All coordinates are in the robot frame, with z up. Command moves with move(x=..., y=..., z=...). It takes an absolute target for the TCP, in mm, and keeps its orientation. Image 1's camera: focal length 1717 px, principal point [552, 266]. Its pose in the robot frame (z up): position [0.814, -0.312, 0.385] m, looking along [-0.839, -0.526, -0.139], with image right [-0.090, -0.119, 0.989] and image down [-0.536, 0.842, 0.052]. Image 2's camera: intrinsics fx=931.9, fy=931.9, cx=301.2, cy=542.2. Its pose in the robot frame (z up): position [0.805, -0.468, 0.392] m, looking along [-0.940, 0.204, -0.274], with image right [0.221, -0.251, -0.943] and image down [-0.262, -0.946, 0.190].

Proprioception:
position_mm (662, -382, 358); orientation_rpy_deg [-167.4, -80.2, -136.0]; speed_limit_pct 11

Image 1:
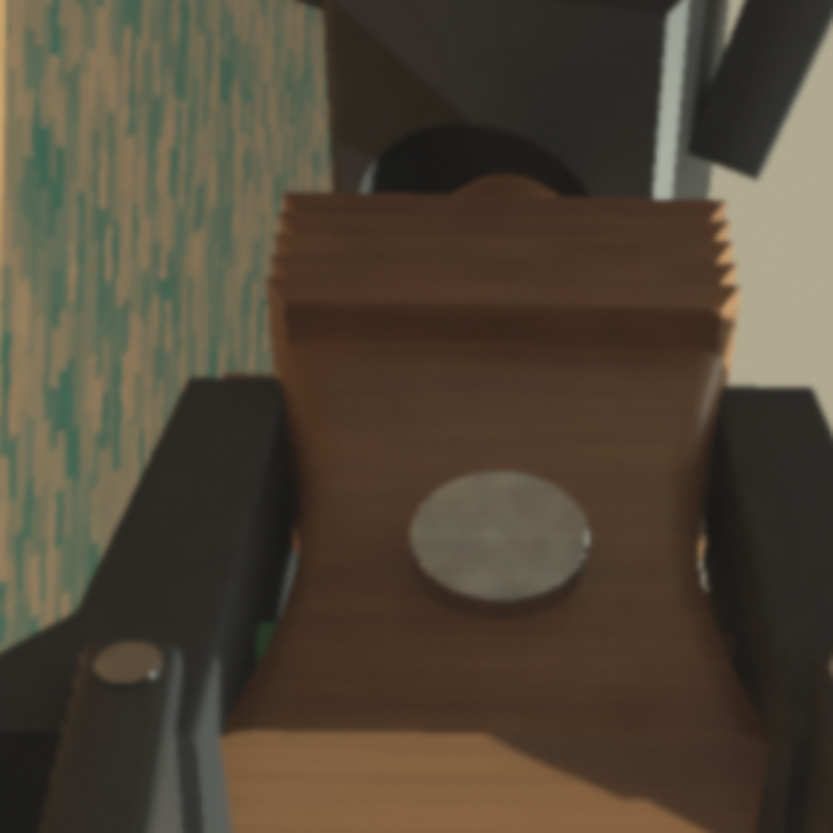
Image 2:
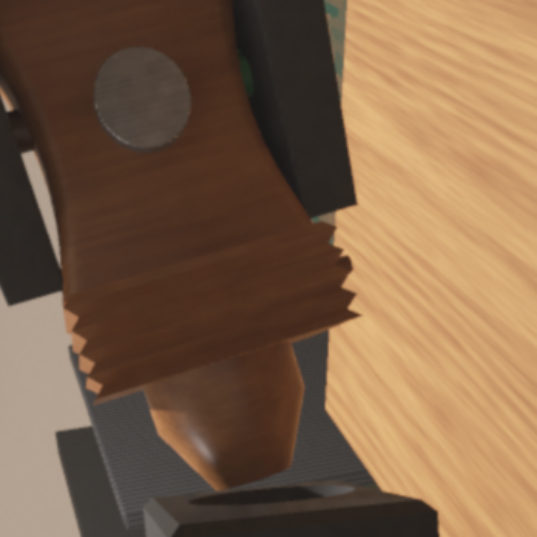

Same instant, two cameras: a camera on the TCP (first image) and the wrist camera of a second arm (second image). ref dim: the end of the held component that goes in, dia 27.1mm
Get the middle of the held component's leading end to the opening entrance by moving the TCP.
move(x=656, y=-384, z=354)
